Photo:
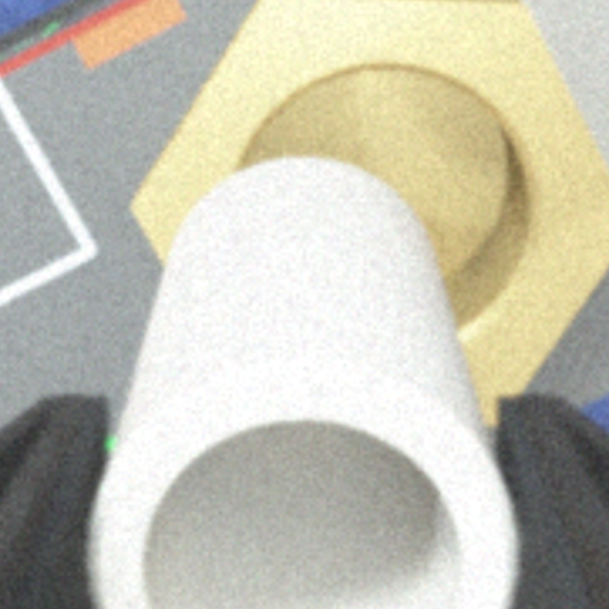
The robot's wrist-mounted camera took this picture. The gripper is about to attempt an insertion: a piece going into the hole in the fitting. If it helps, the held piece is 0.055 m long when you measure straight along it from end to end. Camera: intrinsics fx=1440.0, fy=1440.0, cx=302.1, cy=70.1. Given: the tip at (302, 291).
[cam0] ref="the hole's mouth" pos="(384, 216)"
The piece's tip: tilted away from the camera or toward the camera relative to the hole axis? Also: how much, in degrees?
0°
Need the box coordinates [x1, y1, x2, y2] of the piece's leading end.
[166, 158, 439, 419]
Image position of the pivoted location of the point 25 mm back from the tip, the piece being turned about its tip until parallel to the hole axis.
(302, 388)
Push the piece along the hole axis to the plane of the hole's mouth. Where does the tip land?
(302, 246)
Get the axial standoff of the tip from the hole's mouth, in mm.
15.1 mm
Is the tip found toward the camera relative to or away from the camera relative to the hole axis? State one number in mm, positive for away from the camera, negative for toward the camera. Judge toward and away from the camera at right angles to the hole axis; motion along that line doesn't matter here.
2.7
